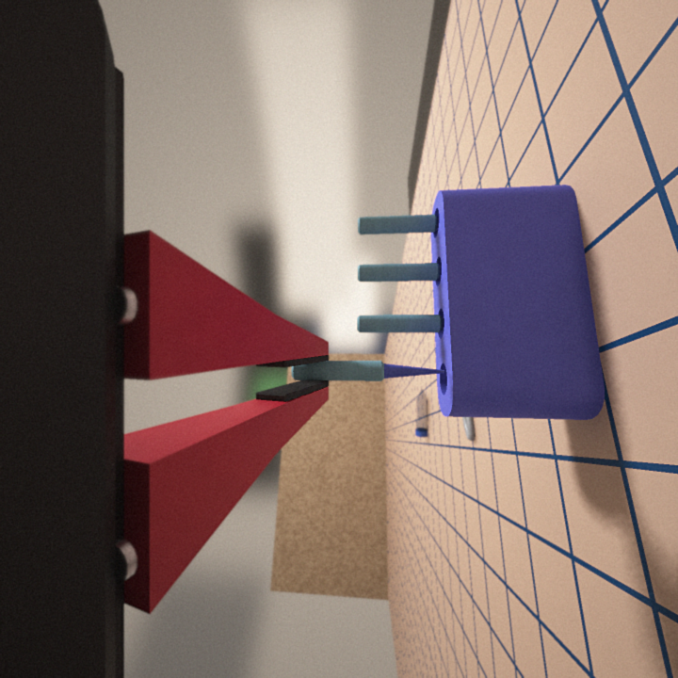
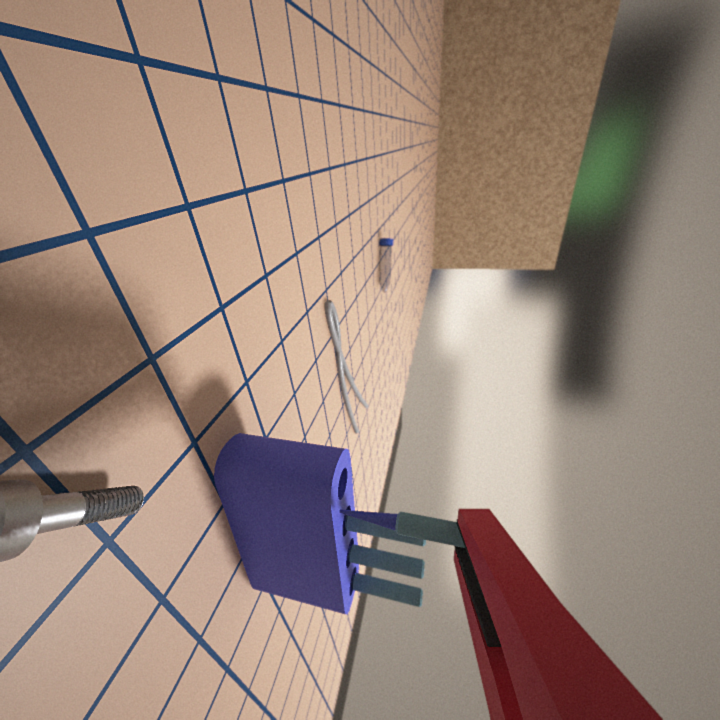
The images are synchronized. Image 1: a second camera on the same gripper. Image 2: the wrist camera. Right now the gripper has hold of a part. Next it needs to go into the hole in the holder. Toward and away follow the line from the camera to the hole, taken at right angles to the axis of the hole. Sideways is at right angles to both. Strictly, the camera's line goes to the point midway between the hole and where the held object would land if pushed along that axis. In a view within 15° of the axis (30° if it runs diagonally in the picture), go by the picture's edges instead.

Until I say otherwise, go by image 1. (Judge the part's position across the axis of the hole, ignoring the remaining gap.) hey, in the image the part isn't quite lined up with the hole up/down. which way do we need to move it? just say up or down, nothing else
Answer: down
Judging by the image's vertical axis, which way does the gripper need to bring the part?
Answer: Down
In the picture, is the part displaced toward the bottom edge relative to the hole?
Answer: No
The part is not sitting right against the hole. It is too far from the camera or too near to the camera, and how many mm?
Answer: Too near to the camera, by 12 mm.
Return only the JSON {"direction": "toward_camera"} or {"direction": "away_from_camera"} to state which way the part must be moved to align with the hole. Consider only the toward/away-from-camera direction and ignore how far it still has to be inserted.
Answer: {"direction": "away_from_camera"}
